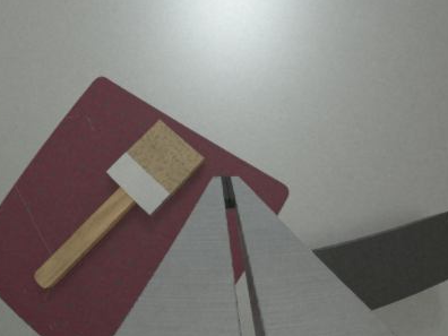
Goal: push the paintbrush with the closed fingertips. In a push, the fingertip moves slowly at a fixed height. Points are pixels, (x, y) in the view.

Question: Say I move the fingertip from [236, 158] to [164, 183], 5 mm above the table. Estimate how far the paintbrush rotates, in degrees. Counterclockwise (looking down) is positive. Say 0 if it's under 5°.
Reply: 8
